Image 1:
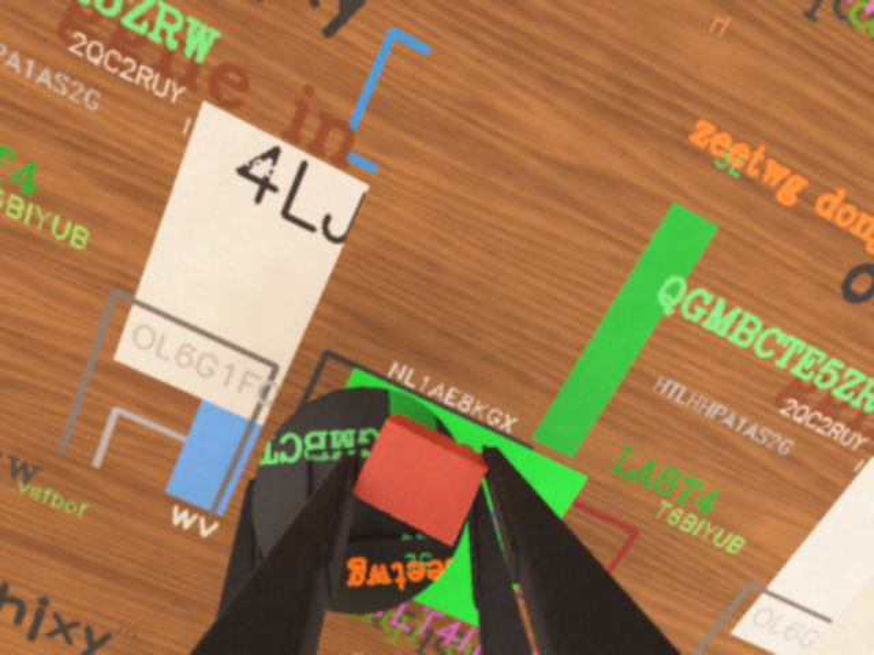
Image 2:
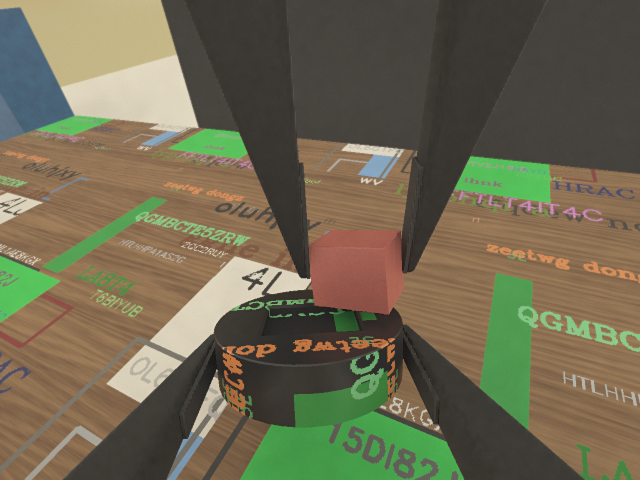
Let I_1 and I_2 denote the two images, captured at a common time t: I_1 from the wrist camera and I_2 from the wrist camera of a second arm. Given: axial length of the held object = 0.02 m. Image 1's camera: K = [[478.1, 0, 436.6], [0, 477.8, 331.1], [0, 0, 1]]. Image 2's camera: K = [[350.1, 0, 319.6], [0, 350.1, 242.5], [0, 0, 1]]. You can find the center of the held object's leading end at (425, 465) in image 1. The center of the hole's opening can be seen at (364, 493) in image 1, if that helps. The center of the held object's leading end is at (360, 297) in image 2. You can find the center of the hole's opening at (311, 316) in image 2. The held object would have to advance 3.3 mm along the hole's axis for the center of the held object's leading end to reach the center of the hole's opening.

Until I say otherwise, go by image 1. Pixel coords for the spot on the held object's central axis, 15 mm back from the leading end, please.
(420, 476)

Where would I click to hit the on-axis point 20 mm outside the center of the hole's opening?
(354, 503)

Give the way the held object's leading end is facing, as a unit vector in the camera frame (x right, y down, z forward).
[0.05, 0.11, 0.99]

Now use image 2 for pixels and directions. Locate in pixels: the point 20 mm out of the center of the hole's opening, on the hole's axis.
(308, 253)

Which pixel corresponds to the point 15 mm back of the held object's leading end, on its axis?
(355, 254)

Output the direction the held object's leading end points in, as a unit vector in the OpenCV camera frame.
[0.12, 0.95, 0.29]

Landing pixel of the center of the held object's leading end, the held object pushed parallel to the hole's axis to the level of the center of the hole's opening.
(360, 307)

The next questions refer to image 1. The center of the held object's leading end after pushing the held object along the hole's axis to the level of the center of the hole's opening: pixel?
(425, 464)

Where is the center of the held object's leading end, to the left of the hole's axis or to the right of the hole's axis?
right

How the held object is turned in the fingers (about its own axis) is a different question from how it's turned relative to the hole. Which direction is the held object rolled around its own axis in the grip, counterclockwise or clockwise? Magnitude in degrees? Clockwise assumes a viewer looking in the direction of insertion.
29.0 degrees clockwise

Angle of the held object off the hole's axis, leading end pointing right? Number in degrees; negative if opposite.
4.6

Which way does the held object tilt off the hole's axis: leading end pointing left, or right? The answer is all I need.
right

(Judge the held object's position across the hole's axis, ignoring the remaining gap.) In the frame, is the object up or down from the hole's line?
It's up from the line in the frame.

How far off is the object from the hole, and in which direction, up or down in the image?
7 mm up

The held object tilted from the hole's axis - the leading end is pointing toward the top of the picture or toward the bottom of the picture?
up

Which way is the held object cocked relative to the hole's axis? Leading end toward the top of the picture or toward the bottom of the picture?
up

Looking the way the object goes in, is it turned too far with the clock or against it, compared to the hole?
With it

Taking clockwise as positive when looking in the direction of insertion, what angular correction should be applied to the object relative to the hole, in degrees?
-29.2°
